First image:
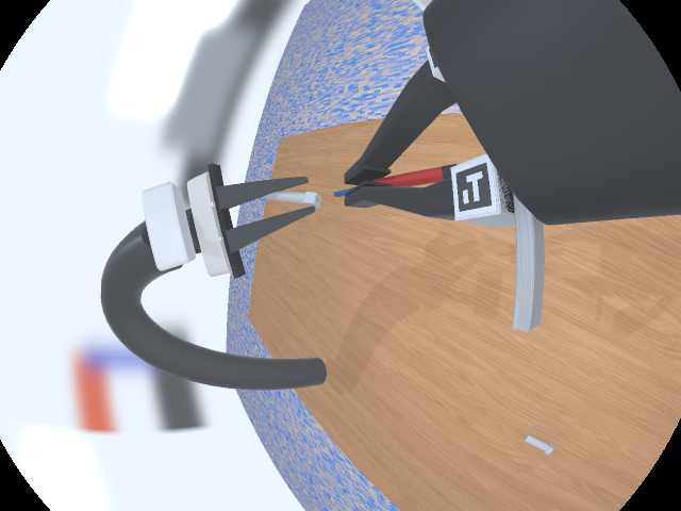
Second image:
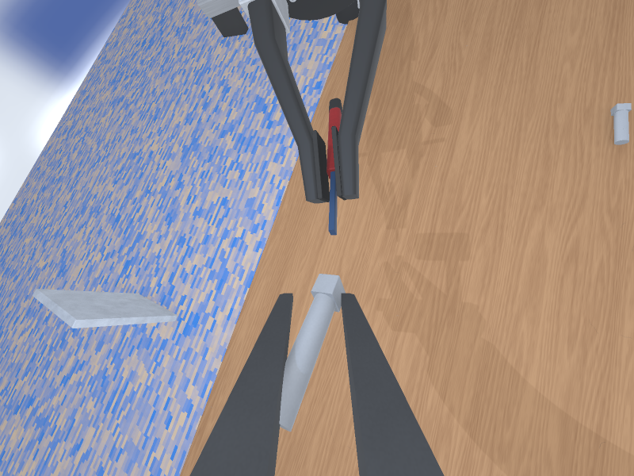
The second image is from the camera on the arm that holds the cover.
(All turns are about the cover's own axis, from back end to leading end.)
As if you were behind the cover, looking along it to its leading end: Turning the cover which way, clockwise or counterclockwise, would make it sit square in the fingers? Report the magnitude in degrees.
19° clockwise
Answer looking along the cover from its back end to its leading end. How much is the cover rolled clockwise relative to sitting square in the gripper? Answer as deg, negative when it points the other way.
-19
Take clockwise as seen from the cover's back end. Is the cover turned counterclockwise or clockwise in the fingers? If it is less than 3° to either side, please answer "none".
Counterclockwise
